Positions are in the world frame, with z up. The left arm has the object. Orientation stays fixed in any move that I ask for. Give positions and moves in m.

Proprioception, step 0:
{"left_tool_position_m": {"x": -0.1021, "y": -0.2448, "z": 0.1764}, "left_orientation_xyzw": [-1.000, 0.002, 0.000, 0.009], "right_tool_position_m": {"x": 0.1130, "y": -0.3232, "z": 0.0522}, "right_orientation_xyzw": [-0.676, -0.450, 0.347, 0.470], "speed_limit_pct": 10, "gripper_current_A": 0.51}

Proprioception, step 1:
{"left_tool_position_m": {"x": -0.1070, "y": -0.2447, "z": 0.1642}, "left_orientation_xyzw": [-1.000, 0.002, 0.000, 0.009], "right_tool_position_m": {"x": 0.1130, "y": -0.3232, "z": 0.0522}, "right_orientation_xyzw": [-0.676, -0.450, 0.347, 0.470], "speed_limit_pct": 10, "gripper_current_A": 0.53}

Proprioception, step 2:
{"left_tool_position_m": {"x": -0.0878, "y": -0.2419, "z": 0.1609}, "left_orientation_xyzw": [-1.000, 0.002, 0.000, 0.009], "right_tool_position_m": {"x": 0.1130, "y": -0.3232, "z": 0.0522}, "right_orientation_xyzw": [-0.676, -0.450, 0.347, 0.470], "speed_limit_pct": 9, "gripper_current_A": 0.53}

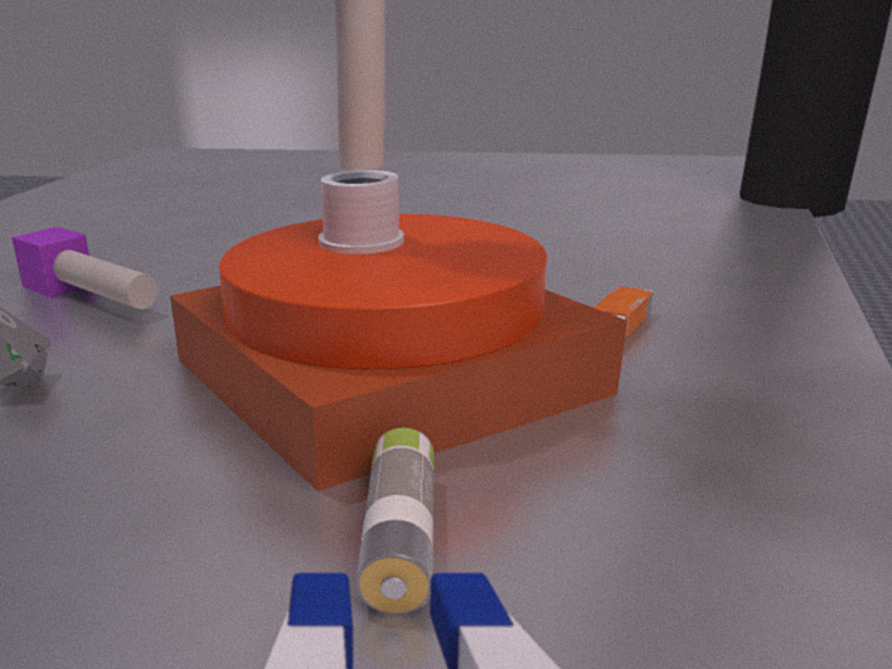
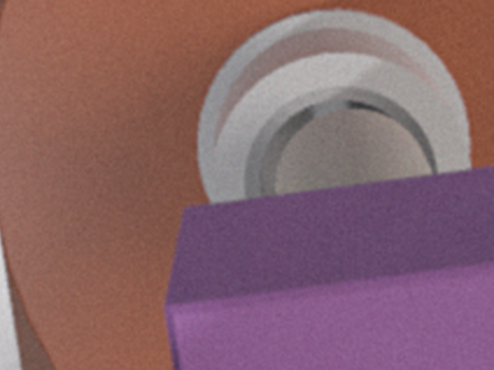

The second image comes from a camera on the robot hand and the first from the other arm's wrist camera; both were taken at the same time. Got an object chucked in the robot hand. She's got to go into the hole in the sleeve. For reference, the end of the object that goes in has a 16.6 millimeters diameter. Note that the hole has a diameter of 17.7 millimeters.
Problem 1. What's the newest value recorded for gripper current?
0.53 A
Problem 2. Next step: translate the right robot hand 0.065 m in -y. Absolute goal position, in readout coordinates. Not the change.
{"x": 0.1130, "y": -0.3882, "z": 0.0522}
